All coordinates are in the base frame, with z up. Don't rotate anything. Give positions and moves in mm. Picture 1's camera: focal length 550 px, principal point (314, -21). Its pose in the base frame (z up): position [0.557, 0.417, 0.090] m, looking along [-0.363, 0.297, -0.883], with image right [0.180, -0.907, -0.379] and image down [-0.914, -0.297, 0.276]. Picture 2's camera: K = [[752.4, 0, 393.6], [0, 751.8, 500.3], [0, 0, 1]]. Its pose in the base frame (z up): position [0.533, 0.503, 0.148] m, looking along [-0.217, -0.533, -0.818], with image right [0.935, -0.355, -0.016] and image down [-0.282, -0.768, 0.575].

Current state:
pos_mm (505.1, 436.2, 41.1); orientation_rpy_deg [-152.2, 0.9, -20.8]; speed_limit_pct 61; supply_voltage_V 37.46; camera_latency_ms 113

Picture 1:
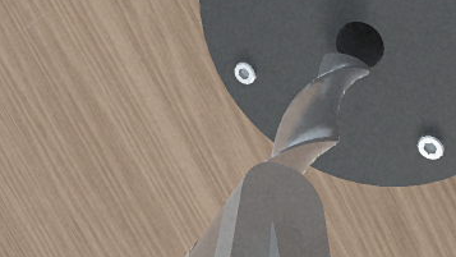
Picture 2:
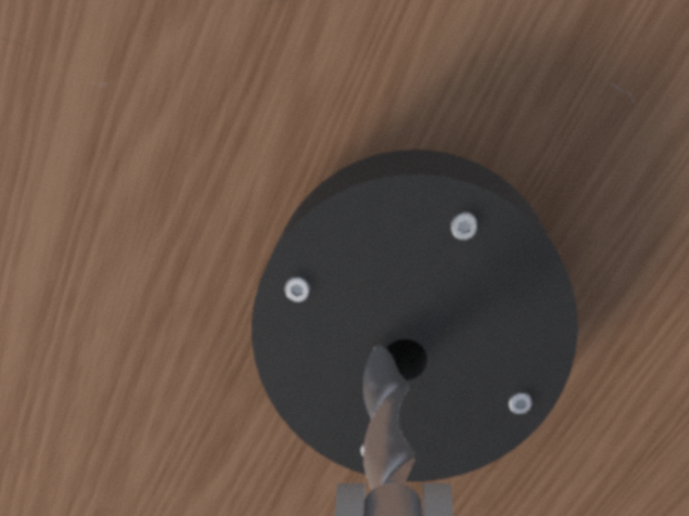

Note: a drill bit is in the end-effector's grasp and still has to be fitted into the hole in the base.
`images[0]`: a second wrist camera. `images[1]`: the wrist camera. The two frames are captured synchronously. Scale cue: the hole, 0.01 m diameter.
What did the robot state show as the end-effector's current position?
(505.1, 436.2, 41.1)
